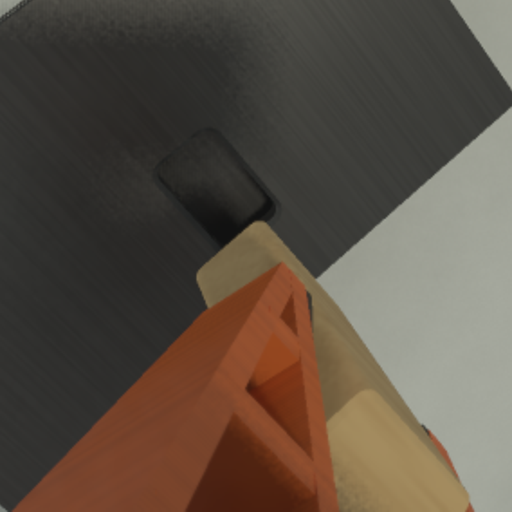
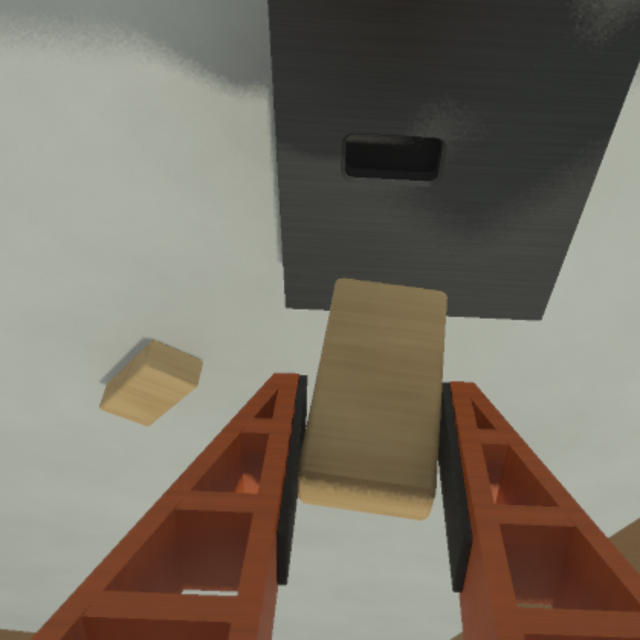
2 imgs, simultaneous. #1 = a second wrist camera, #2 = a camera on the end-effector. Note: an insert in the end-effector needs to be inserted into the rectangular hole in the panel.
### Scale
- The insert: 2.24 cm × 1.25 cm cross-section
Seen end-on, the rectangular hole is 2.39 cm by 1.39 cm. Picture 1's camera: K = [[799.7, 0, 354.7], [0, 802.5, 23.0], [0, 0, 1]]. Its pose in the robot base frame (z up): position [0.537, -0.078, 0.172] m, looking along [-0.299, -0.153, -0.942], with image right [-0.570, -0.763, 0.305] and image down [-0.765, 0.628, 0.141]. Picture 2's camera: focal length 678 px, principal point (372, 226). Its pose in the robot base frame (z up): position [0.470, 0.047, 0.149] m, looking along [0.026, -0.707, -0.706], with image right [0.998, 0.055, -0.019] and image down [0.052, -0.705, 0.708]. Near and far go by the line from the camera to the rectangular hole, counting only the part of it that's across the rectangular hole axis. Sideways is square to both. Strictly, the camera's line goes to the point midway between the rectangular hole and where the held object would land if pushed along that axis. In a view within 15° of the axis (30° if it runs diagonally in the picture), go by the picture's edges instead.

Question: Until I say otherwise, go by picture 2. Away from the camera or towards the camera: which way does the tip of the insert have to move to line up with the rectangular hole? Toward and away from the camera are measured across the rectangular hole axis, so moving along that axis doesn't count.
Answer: Towards
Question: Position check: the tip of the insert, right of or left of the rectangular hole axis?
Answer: Left
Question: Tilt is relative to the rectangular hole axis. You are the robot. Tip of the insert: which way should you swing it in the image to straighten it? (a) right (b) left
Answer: b
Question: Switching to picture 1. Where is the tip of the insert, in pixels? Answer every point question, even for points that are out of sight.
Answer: (270, 292)
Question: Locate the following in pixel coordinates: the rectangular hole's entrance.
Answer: (219, 193)
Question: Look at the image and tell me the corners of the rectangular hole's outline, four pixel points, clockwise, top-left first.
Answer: (152, 173), (209, 127), (281, 211), (228, 257)
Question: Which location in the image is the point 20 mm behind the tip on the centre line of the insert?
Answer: (315, 372)
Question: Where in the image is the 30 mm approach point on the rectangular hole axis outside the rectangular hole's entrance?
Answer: (245, 255)
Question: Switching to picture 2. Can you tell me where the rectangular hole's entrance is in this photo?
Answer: (392, 160)
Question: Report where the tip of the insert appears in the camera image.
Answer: (389, 301)
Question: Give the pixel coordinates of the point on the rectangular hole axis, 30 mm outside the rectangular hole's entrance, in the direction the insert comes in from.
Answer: (393, 248)
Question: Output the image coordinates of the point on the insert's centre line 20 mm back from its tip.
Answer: (378, 387)
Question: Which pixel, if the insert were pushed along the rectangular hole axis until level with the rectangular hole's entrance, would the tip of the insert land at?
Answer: (389, 163)
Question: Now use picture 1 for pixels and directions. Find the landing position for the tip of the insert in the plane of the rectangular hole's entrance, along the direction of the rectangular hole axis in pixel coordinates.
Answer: (225, 192)
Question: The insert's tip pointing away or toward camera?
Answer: toward
